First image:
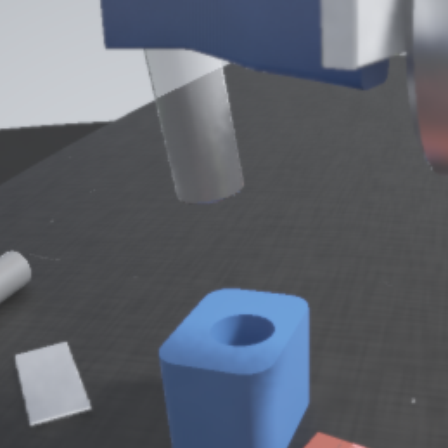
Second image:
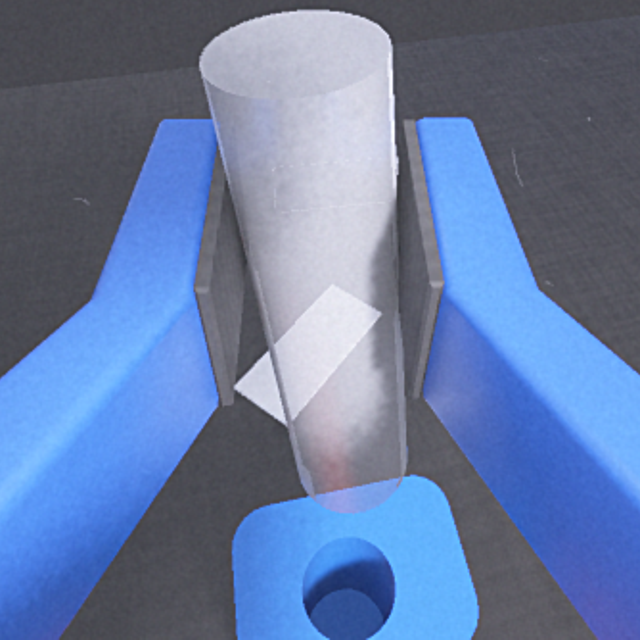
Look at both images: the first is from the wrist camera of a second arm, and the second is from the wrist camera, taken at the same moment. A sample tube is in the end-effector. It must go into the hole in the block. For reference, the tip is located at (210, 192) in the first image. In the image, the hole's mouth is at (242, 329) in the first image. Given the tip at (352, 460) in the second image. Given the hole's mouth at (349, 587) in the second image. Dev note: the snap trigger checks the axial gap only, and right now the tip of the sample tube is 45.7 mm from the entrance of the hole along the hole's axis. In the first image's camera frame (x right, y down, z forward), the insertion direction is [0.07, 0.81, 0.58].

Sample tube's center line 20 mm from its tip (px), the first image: (197, 129)
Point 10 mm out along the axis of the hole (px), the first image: (240, 302)
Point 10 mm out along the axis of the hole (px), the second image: (350, 572)
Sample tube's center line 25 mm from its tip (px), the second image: (341, 380)
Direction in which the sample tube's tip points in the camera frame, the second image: [0.05, 0.79, 0.62]
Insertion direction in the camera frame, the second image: [-0.05, 0.75, 0.66]
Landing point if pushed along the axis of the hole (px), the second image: (347, 550)
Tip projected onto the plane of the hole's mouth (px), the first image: (222, 325)
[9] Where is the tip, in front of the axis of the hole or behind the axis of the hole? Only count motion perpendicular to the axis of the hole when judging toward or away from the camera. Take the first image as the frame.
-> Behind
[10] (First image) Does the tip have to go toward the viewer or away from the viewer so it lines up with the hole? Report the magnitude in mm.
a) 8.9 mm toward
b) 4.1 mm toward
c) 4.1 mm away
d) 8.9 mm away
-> b
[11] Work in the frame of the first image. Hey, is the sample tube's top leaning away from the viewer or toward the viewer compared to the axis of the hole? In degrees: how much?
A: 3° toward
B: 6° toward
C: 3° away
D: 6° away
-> A
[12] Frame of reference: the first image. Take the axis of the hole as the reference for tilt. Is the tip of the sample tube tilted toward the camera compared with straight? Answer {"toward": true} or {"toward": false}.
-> {"toward": false}
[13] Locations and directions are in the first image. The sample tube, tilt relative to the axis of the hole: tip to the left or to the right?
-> Right
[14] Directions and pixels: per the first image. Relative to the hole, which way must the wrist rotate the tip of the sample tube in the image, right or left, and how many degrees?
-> Left, 6 degrees
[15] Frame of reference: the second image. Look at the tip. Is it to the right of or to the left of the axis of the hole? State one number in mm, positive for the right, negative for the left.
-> -0.9
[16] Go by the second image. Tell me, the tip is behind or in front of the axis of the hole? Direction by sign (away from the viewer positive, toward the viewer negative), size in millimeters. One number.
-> 7.6
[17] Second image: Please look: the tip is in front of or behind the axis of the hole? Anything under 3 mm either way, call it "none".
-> Behind
